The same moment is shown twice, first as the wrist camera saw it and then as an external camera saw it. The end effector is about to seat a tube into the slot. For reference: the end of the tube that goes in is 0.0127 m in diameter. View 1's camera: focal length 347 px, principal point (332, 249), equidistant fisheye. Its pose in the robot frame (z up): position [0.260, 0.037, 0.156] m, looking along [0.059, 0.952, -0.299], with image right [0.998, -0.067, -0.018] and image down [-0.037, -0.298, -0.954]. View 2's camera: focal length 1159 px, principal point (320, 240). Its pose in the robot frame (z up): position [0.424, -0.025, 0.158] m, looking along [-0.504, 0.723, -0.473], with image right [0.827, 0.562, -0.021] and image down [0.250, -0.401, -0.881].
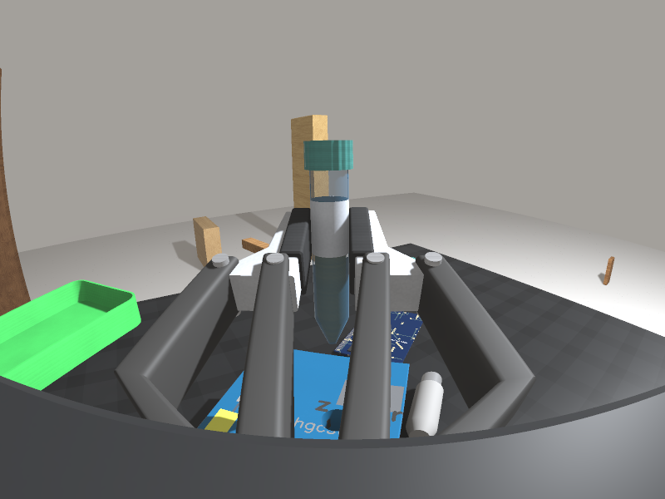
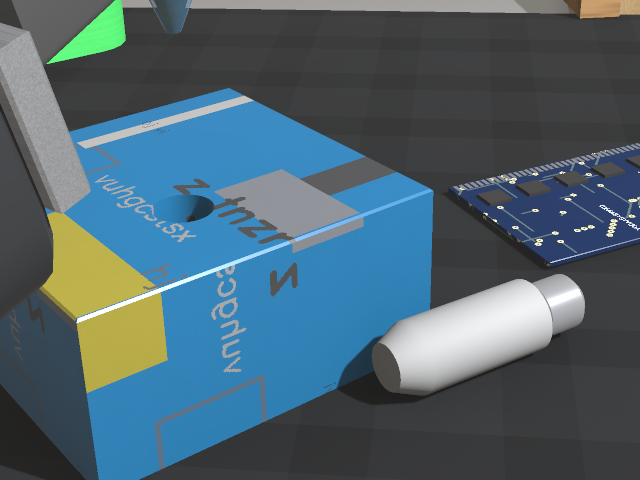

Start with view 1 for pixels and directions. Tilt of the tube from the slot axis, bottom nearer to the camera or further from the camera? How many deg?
0.0 degrees

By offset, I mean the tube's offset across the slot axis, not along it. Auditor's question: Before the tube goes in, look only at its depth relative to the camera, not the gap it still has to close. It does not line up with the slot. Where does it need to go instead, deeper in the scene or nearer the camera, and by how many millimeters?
Nearer the camera, 3 mm

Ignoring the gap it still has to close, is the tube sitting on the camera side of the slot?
No
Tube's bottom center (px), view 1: (332, 342)
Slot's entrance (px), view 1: (336, 419)
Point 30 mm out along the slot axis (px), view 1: (336, 366)
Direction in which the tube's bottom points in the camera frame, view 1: [0.02, 0.95, 0.30]
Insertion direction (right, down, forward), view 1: [0.02, 0.95, 0.30]
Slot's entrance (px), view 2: (182, 208)
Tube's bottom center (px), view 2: (173, 31)
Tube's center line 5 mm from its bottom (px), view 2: (171, 8)
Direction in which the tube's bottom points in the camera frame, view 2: [0.02, 0.88, 0.47]
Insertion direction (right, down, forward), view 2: [0.02, 0.88, 0.47]
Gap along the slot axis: 40 mm
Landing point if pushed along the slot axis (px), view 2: (187, 202)
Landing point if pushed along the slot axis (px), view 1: (334, 415)

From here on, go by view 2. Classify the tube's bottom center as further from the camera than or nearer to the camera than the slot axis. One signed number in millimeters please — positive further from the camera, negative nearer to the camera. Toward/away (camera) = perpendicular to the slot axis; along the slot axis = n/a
3

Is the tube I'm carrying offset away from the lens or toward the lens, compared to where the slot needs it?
It's offset away from the lens.
